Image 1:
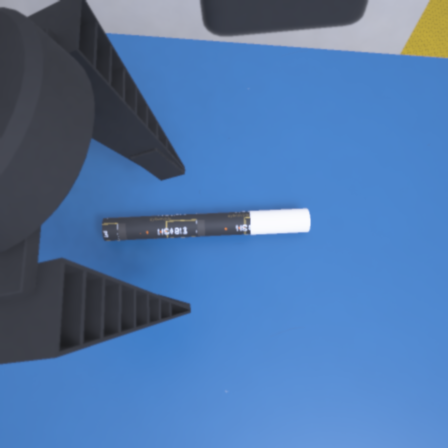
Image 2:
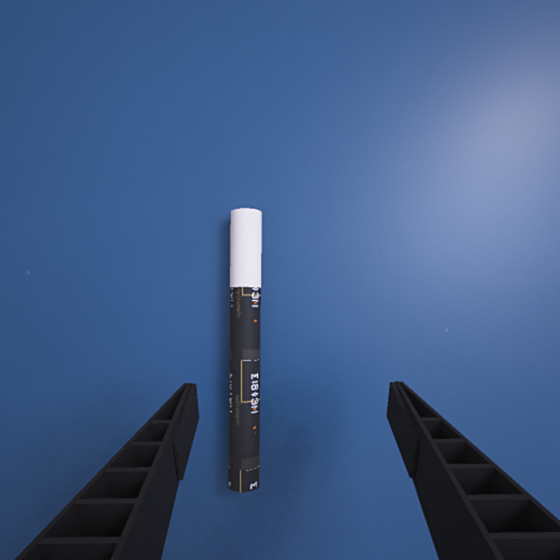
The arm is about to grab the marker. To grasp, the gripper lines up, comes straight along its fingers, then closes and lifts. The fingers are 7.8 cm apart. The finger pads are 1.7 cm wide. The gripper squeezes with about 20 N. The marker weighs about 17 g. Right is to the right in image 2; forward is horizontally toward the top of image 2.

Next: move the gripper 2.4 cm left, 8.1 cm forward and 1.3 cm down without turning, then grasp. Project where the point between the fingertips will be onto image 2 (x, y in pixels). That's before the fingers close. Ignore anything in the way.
(238, 212)

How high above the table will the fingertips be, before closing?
3.7 cm

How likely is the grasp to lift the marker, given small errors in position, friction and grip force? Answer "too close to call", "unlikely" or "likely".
unlikely
